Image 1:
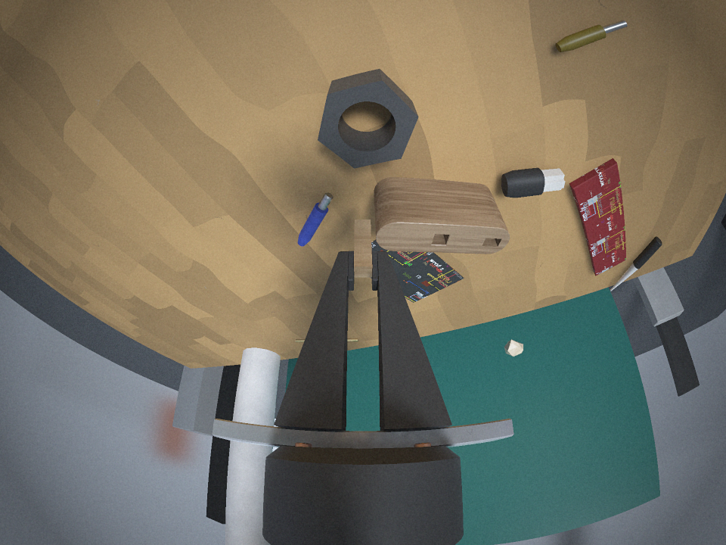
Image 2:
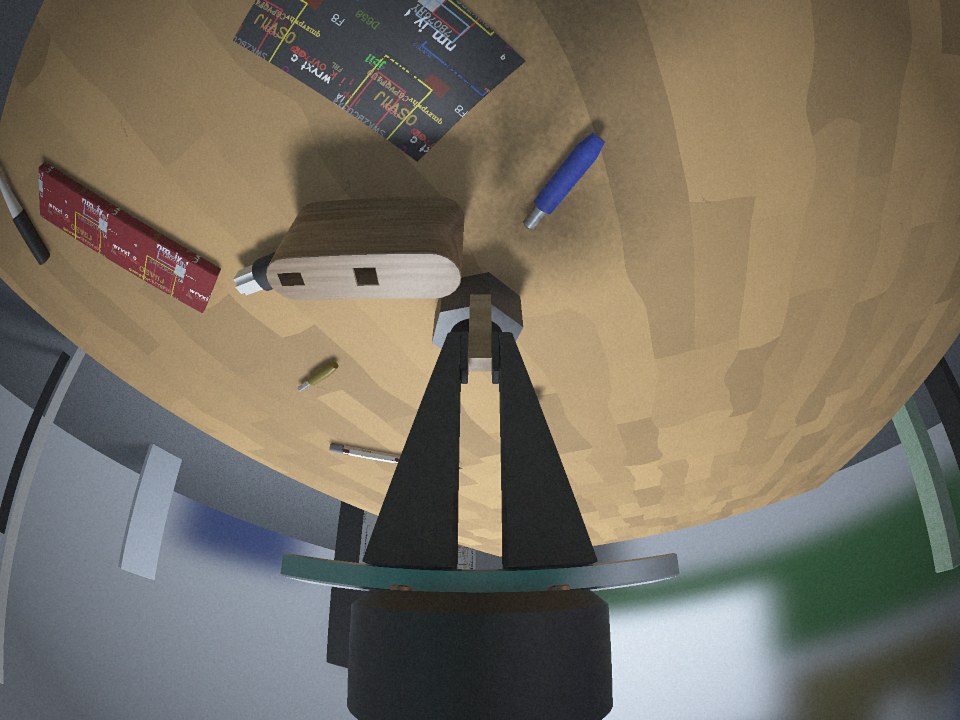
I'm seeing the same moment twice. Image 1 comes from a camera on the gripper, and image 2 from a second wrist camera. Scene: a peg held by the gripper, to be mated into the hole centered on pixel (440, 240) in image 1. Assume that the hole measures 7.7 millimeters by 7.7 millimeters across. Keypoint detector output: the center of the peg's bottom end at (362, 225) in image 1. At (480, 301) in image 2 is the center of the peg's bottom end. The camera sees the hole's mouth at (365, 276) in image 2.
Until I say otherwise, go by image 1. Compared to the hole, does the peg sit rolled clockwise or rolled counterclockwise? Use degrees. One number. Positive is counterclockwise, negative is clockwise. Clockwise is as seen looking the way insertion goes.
2
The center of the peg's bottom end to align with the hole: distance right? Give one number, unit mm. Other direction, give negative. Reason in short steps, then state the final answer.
Tip at (362, 225), hole at (440, 240)
Gap along the axis ≈ 1.7 mm
Pushed straight in, it lands at (362, 222)
Its miss has a component of 75.6 px left
Scale that way ≈ 2.05 px/mm
Offset = 75.6 / 2.05 = 36.9 mm
So: 36.9
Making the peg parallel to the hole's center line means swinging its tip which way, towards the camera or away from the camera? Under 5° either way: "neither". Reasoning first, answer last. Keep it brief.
If it were straight, the peg would be seen about 44° from end-on
It's seen about 44° from end-on
Its tail end leans 44 - 44 = 0°
So: neither
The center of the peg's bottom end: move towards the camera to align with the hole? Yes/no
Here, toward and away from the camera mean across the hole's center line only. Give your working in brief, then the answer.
Image 1: tip at (362, 225), hole at (440, 240)
Image 2: tip at (480, 301), hole at (365, 276)
Let g be the gap along the axis, d the offset away from image 1's camera, and s the offset to the right in image 1
s ≈ -36.8 mm
In image 1 it looks -14.7 mm out along the axis: 0.75 g + 0.65 d + 0.11 s = -14.7
In image 2 it looks -3.1 mm out along the axis: 0.69 g - 0.59 d + 0.42 s = -3.1
Solving: g = 2.0 mm, d = -18.6 mm
So: no
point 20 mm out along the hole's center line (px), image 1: (447, 271)
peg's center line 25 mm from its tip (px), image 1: (363, 267)
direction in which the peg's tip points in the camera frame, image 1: [-0.01, -0.80, 0.60]
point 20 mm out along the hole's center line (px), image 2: (353, 319)
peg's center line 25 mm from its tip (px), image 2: (479, 359)
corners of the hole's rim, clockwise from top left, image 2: (353, 268), (374, 268), (378, 284), (357, 285)
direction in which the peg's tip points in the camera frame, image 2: [0.01, -0.81, 0.58]
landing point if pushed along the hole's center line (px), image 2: (480, 298)
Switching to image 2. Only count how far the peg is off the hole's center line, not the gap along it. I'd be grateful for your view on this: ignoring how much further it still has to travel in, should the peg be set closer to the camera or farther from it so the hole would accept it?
closer
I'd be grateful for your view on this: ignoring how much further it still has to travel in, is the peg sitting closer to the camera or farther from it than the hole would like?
farther
